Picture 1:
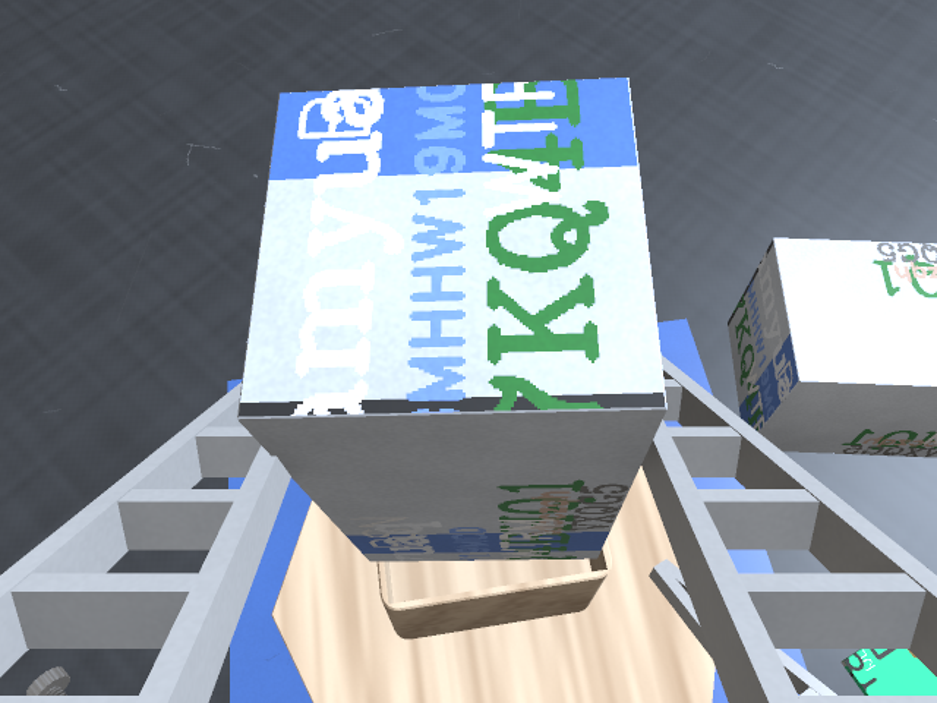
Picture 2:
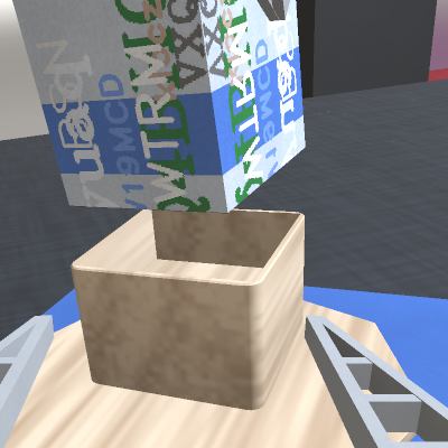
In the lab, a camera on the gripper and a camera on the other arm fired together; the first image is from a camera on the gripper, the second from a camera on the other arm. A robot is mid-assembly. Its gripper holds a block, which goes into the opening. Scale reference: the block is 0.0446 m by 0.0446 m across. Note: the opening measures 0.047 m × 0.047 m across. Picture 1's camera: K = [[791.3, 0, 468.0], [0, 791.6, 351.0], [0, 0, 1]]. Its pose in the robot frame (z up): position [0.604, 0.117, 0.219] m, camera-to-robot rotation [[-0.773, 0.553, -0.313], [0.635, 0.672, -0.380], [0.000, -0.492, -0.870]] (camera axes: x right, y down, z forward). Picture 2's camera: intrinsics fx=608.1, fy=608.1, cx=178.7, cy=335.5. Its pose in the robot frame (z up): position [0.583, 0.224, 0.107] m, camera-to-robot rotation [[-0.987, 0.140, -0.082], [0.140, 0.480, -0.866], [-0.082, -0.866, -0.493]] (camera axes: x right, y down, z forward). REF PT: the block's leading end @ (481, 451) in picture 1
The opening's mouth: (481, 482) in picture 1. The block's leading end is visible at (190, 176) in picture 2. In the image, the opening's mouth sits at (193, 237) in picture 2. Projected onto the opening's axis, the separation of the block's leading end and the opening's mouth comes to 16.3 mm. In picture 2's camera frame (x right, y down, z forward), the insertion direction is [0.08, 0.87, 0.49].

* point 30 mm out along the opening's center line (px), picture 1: (483, 427)
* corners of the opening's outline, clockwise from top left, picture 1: (367, 403), (561, 376), (607, 569), (388, 604)
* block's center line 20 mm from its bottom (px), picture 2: (176, 94)
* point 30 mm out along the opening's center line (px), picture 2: (185, 121)
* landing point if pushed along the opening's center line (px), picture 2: (194, 236)
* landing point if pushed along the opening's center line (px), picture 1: (480, 479)
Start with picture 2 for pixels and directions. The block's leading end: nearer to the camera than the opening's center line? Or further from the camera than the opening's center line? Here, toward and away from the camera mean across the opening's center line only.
further
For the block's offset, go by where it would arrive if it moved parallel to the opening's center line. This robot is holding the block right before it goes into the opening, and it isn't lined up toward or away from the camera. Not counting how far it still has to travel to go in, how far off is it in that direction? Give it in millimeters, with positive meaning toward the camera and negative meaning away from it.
-0.6 mm
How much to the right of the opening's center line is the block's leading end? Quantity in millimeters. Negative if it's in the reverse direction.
0.3
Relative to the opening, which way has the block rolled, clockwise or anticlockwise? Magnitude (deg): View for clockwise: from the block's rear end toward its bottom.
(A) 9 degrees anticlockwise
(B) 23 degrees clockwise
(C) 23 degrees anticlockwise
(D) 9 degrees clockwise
D
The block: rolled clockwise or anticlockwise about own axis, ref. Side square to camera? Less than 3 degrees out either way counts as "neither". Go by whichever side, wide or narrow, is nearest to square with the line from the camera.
clockwise
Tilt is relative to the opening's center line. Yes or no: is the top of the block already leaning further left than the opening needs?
yes
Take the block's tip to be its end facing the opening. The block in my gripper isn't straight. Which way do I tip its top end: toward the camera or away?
Away from the camera.
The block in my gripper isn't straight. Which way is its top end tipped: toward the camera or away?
Toward the camera.
